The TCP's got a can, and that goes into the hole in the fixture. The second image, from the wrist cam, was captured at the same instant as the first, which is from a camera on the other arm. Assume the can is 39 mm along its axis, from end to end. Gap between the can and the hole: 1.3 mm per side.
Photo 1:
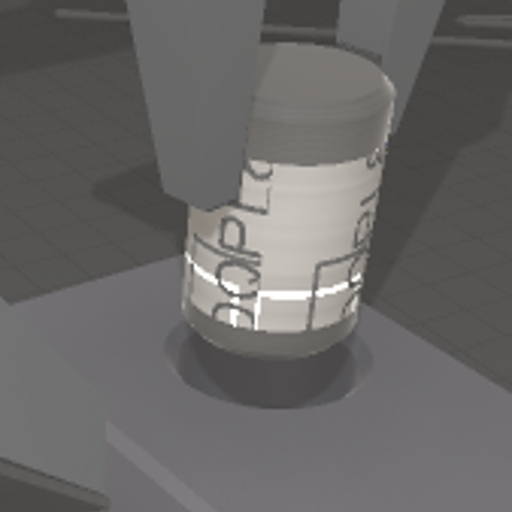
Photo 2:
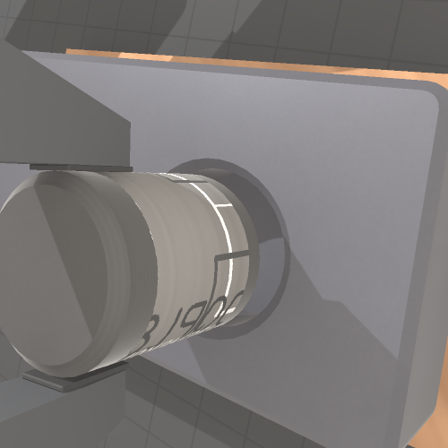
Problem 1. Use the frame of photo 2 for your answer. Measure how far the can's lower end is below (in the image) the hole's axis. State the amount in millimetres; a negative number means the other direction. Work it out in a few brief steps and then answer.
Leading end at (195, 249), hole at (206, 247)
Gap along the axis ≈ 5.4 mm
Pushed straight in, it lands at (210, 247)
Its miss has a component of 1.1 px down in the image
Scale that way ≈ 5.21 px/mm
Offset = 1.1 / 5.21 = 0.2 mm
So: 0.2
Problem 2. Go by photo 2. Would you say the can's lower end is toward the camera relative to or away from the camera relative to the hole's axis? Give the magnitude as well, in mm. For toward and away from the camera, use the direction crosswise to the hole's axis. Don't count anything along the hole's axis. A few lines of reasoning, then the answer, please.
Photo 2: leading end at (195, 249), hole at (206, 247)
Photo 1: leading end at (267, 321), hole at (268, 353)
Let g be the gap along the axis, d the offset away from photo 2's camera, and s the offset downward in photo 2
s ≈ 0.2 mm
In photo 2 it looks 2.0 mm out along the axis: 0.53 g + 0.85 d = 2.0
In photo 1 it looks 5.0 mm out along the axis: 0.87 g - 0.21 d + 0.44 s = 5.0
Solving: g = 5.4 mm, d = -1.0 mm
So: toward, 1.0 mm
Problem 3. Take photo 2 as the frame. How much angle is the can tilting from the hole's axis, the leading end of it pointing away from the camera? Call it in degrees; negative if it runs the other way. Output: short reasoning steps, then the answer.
If it were straight, the can would be seen about 33° from end-on
It's seen about 33° from end-on
Its rear end leans 33 - 33 = 0°
So: 0
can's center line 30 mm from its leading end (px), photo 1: (290, 137)
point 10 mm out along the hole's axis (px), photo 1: (275, 297)
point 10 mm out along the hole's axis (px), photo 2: (177, 251)
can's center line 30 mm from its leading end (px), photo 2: (87, 265)
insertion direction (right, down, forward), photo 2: [0.64, 0.08, 0.76]
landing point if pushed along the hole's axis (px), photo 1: (263, 351)
